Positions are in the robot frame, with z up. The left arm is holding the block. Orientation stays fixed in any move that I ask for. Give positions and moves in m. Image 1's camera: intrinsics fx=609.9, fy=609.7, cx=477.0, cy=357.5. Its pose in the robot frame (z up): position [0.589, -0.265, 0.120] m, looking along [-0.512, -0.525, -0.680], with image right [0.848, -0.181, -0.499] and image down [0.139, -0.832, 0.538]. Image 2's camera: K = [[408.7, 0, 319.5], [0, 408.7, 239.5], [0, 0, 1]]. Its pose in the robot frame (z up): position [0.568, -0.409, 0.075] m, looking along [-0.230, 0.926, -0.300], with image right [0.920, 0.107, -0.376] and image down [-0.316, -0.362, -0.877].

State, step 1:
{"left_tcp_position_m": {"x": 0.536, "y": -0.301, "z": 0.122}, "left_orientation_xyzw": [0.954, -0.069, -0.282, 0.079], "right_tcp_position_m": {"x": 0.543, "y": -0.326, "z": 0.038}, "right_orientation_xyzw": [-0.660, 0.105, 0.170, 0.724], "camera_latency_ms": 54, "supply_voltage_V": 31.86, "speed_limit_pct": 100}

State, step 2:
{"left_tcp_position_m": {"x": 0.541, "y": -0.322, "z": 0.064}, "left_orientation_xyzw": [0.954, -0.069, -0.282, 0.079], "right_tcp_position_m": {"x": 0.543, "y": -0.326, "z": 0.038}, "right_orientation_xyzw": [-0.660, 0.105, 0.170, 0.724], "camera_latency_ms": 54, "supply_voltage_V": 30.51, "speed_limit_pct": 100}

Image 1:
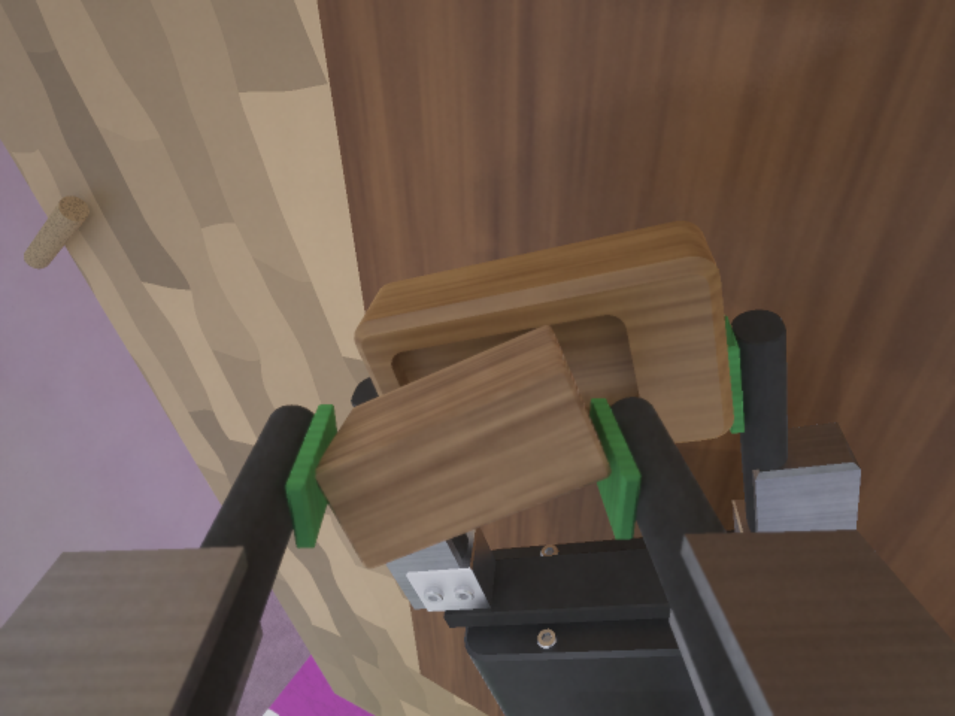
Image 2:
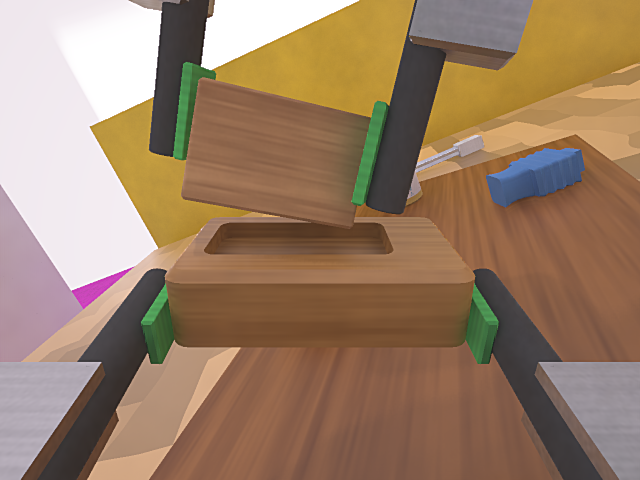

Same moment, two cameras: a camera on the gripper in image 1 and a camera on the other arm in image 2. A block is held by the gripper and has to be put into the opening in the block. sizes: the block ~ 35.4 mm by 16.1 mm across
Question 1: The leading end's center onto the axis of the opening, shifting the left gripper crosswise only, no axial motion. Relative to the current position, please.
{"x": 0.007, "y": 0.000, "z": -0.003}
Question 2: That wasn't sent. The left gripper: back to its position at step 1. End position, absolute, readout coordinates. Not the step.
{"x": 0.536, "y": -0.301, "z": 0.122}
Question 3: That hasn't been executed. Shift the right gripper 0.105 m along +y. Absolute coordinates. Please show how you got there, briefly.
Now at {"x": 0.543, "y": -0.326, "z": 0.038}
Move by {"x": 0.000, "y": 0.105, "z": 0.000}
x: 0.543 + 0.000 = 0.543
y: -0.326 + 0.105 = -0.221
z: 0.038 + 0.000 = 0.038
Final answer: {"x": 0.543, "y": -0.221, "z": 0.038}
